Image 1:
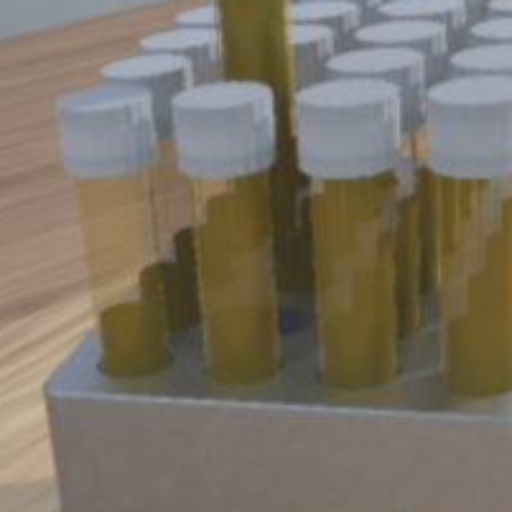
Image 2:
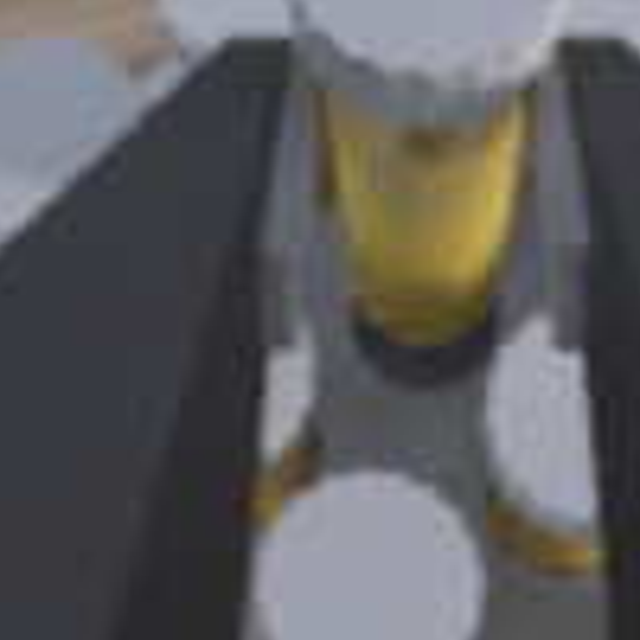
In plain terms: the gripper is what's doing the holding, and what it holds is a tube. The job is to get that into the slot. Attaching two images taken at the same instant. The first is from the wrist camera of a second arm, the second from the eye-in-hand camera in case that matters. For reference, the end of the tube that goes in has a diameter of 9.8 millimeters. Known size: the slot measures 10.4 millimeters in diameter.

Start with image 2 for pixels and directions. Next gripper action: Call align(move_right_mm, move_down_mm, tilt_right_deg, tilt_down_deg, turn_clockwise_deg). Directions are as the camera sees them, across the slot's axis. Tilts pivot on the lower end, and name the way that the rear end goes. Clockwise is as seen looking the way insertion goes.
align(0.0, 0.3, 0, 0, 0)
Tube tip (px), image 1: (267, 233)
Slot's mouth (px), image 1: (275, 321)
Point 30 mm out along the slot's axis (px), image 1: (260, 112)
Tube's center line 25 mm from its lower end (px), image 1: (254, 49)
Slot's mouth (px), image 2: (425, 315)
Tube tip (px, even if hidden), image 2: (425, 271)
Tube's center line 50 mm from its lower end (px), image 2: (426, 43)
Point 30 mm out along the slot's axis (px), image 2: (425, 214)
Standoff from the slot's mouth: 13.1 mm
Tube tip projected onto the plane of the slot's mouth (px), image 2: (425, 311)
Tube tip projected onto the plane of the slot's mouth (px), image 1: (274, 321)
